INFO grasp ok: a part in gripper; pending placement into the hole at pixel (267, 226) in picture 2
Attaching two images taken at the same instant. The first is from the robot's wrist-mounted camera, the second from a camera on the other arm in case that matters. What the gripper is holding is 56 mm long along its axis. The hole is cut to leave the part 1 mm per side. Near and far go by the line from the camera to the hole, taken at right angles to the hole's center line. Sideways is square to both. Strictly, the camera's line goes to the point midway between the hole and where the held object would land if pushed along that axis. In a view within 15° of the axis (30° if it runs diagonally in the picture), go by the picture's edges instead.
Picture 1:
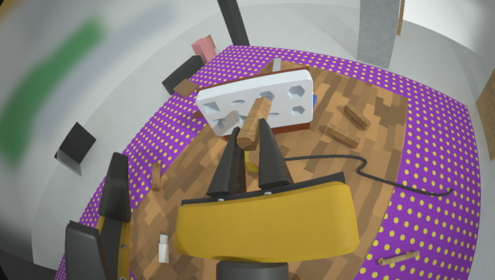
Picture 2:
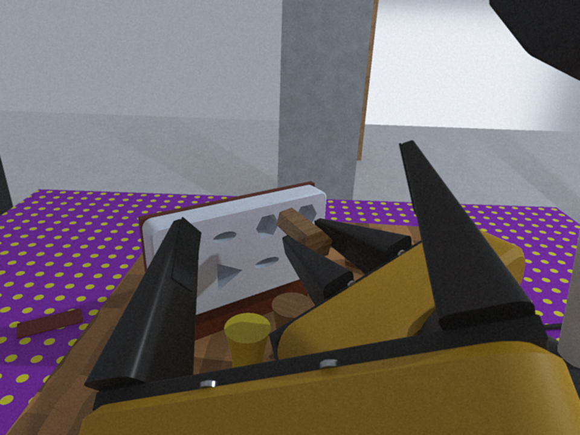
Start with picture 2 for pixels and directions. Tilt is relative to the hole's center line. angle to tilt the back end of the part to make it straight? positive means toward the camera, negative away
-18°
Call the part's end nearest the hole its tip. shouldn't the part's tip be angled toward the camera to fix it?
yes
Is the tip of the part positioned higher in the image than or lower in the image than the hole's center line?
higher
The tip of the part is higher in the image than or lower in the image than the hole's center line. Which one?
higher
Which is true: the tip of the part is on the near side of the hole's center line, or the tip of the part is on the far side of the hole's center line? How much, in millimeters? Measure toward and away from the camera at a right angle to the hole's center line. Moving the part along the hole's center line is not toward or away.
near side, 13 mm
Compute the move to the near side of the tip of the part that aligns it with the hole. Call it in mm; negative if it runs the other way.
-13
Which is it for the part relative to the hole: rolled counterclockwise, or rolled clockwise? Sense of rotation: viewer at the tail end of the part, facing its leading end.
counterclockwise
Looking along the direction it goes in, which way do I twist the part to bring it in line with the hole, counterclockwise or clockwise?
Twist it 13° clockwise.
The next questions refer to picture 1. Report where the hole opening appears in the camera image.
(266, 97)
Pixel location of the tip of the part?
(263, 104)
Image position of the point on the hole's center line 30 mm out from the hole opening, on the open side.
(268, 115)
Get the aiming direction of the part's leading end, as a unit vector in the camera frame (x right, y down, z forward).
[0.29, -0.71, 0.64]
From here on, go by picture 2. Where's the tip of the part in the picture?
(288, 220)
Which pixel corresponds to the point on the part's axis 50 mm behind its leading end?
(314, 242)
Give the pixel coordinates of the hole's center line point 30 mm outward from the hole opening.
(289, 242)
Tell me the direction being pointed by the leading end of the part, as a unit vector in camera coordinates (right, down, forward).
[-0.31, -0.26, 0.91]
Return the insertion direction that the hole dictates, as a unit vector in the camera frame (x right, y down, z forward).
[-0.56, -0.37, 0.74]
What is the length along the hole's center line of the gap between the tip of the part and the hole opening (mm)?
31 mm
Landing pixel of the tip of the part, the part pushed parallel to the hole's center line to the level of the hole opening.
(266, 205)
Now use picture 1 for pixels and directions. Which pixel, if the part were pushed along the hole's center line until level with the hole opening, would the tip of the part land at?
(262, 85)
